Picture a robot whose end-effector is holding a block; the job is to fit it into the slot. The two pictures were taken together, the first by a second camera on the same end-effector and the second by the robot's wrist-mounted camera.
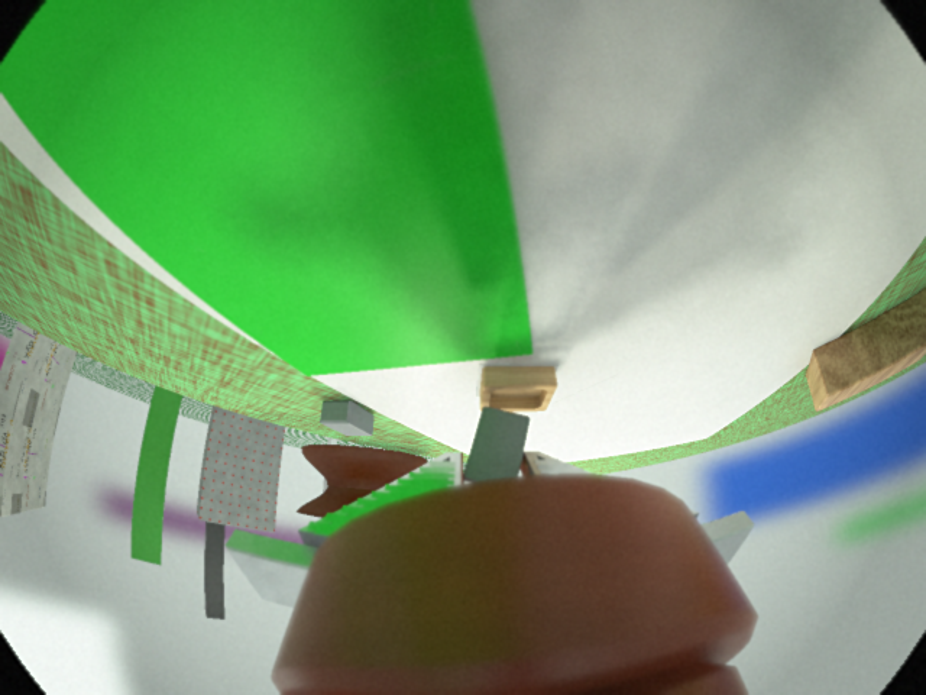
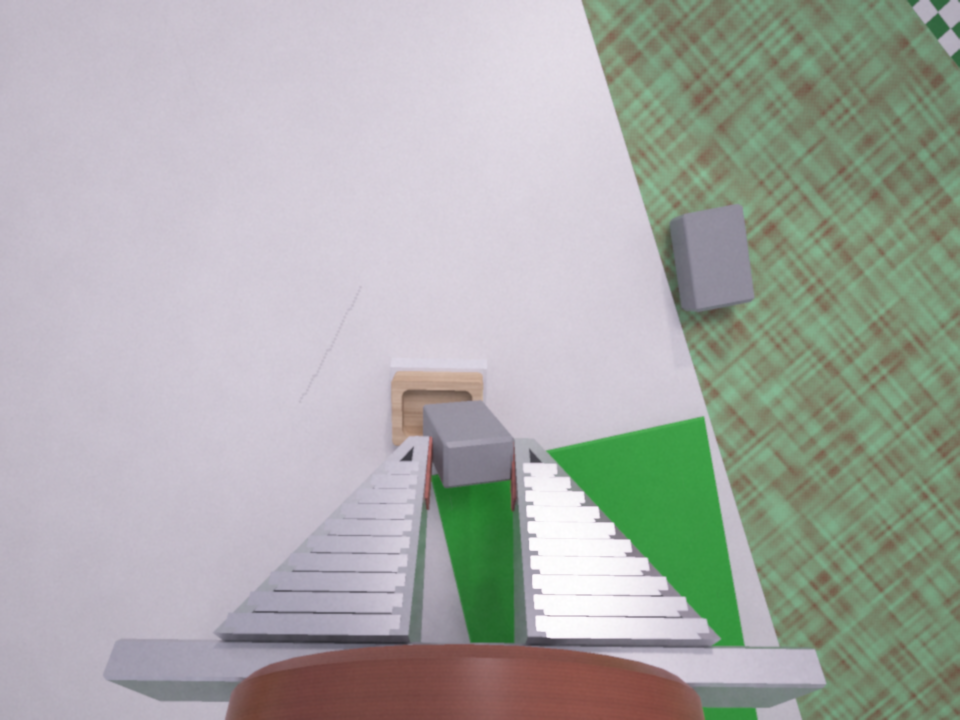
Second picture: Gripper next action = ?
Swing the block's tail end 16 deg to the left and 3 deg away from the viewer, pivoting on its leading end. Move the block 4 mm to the left and 1 mm away from the viewer. Then slide it straight in.
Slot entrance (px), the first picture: (517, 400)
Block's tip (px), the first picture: (505, 416)
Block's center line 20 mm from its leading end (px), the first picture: (491, 474)
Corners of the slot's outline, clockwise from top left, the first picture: (491, 390), (548, 389), (540, 408), (488, 409)
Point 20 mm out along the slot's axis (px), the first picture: (522, 457)
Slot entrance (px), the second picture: (437, 414)
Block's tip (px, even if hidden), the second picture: (452, 420)
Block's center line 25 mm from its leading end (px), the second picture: (479, 463)
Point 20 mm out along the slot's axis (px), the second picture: (431, 446)
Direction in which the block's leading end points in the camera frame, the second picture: [-0.28, -0.26, 0.92]
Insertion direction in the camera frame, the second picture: [-0.01, -0.28, 0.96]
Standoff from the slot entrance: 6 mm
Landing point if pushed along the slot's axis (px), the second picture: (453, 412)
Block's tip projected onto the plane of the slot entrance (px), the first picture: (504, 401)
